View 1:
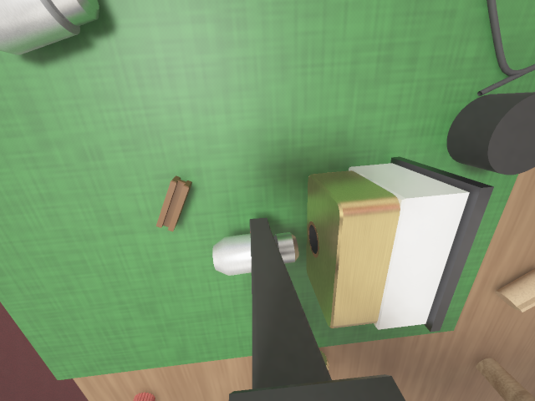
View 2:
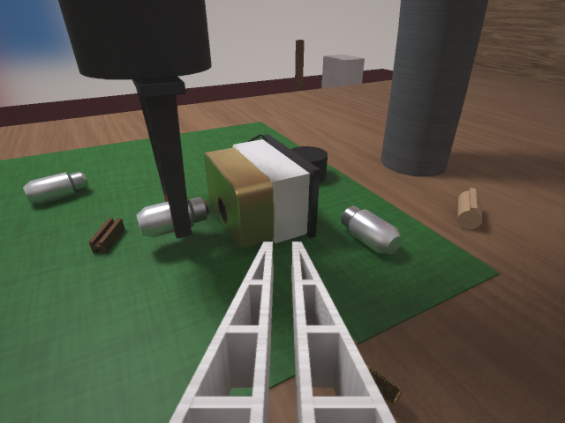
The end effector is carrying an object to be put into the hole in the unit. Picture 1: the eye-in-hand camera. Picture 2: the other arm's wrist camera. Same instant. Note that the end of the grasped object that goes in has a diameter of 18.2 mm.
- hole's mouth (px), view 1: (313, 239)
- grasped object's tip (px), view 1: (296, 246)
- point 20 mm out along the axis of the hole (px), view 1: (281, 242)
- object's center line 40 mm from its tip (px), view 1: (230, 255)
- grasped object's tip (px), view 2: (206, 207)
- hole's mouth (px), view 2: (222, 209)
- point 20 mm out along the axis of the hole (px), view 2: (197, 216)
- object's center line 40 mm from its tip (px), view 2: (152, 221)
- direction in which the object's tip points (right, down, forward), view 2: [0.87, -0.26, 0.42]
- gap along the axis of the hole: 12 mm
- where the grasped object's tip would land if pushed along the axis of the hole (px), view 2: (221, 203)
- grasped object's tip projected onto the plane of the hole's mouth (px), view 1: (316, 244)

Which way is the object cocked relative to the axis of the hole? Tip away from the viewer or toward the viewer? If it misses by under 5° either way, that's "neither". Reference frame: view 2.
neither

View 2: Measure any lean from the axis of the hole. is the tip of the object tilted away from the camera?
yes

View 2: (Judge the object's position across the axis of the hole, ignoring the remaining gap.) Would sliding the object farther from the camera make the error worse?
No

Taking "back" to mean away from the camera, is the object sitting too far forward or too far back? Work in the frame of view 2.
too far forward
